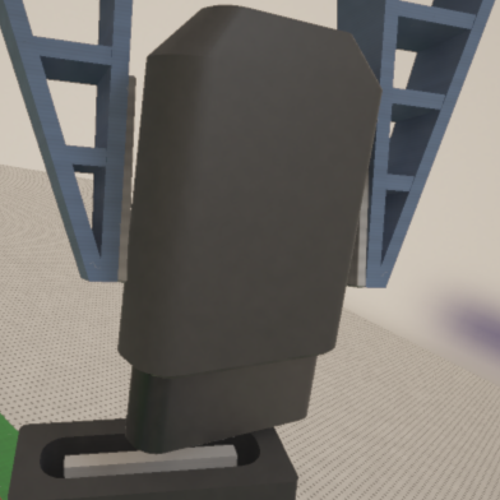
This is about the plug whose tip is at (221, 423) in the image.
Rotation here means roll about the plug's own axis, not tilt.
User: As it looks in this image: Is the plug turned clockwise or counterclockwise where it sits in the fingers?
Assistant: counterclockwise
